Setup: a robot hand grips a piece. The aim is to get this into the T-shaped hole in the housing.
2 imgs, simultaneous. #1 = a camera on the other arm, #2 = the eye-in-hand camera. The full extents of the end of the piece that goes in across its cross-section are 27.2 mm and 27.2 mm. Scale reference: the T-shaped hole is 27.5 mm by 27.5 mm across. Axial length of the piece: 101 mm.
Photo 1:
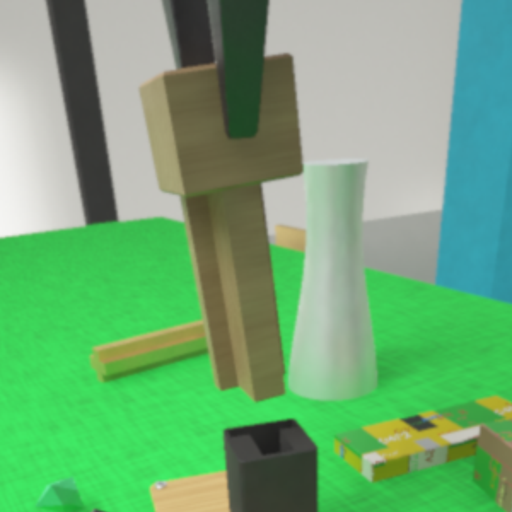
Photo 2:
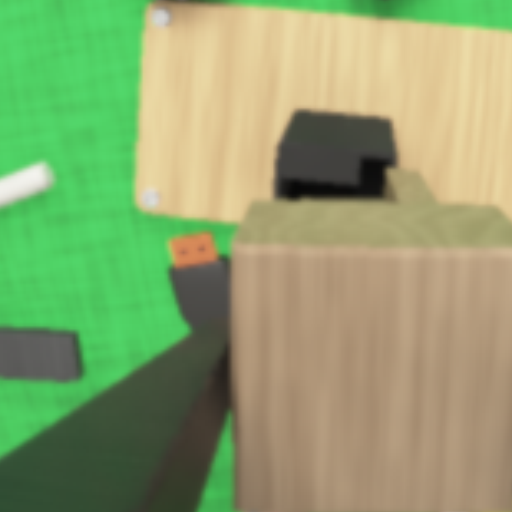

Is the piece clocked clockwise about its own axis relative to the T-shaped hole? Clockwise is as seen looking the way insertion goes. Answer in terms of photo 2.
no
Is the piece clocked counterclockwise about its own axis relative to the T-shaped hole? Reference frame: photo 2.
yes
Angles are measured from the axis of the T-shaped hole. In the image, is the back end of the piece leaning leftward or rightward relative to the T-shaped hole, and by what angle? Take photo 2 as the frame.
Rightward, 2°
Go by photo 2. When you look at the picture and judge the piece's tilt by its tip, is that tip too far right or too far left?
The tip is too far left.
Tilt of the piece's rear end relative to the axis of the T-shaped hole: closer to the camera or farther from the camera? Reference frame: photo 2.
closer
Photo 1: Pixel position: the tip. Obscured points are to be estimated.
(258, 388)
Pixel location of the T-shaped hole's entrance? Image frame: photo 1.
(268, 438)
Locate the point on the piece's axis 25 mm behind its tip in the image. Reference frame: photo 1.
(248, 322)
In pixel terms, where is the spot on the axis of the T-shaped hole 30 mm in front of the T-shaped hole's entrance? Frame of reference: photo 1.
(265, 362)
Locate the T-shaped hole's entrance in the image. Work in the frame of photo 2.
(332, 206)
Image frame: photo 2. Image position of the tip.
(358, 224)
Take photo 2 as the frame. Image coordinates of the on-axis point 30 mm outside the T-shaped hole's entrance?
(326, 243)
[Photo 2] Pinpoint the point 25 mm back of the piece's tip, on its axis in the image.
(361, 250)
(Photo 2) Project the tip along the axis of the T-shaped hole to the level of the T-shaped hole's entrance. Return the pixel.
(359, 203)
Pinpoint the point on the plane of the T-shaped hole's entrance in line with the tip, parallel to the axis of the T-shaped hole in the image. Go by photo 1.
(260, 431)
